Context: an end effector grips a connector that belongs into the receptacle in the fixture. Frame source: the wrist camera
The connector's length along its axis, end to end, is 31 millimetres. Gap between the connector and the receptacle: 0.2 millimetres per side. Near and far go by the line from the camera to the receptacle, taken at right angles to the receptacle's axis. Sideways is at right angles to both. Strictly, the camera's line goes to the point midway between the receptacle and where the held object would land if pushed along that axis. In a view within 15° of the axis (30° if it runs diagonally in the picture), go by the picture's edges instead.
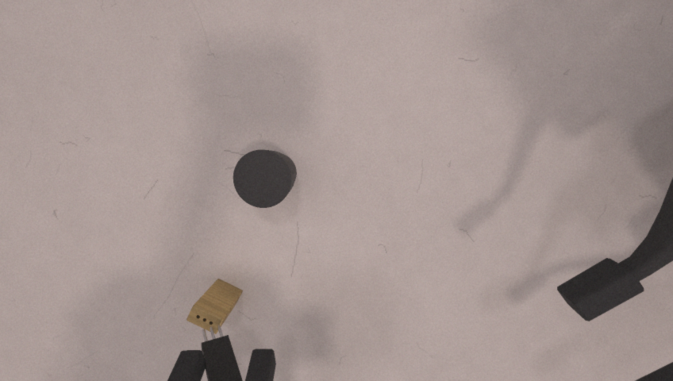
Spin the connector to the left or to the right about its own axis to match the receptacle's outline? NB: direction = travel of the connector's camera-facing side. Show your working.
Across its tip, its midline runs from x=202, y=330 to x=220, y=325
Matched to the receptacle, that would run from x=202, y=327 to x=219, y=328
So it's rolled about 23° to the left
Answer: right
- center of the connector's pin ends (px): x=211, y=327
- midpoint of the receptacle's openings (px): x=204, y=320
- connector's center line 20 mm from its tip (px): x=223, y=373
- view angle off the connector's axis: 44°
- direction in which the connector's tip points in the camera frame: [-0.49, -0.36, 0.79]
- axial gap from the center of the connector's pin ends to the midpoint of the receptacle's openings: 1.8 mm
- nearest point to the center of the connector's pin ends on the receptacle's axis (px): x=202, y=322
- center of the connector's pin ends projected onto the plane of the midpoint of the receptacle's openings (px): x=213, y=325
